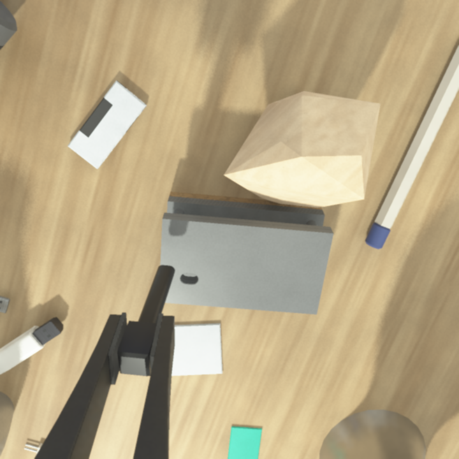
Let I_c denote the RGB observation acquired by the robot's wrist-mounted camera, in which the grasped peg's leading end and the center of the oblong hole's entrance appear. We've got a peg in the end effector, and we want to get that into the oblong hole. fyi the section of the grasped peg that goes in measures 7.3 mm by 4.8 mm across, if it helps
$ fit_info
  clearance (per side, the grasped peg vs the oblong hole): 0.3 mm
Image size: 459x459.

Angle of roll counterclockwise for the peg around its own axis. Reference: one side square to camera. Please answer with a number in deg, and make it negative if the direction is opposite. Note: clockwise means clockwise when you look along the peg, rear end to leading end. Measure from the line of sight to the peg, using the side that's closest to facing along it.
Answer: +18
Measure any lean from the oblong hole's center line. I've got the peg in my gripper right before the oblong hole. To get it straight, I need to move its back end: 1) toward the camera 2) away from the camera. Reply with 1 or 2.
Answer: 1
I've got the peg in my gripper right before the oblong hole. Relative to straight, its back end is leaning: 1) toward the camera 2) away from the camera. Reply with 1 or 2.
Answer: 2
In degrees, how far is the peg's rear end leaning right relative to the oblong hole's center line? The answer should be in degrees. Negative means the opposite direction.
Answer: -5
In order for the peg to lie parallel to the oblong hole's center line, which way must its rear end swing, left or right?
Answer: Right
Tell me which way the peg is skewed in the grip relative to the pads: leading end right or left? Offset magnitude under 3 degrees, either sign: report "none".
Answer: Right
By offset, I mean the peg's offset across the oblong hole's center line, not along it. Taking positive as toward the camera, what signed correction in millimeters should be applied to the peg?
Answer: -10 mm
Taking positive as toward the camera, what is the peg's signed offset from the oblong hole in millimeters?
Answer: +10 mm
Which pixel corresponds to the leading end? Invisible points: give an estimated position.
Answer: (166, 269)
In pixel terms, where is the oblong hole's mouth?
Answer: (189, 278)
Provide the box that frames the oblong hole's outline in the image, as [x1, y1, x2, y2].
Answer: [180, 273, 198, 284]
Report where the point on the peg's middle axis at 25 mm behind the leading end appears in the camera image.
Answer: (152, 310)
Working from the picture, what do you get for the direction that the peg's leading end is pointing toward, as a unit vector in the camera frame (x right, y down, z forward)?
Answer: [0.10, -0.54, 0.83]
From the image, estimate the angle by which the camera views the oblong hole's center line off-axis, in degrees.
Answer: 31
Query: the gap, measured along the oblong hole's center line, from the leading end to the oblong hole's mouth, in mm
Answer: 12
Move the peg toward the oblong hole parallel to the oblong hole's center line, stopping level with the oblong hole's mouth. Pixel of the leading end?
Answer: (169, 255)
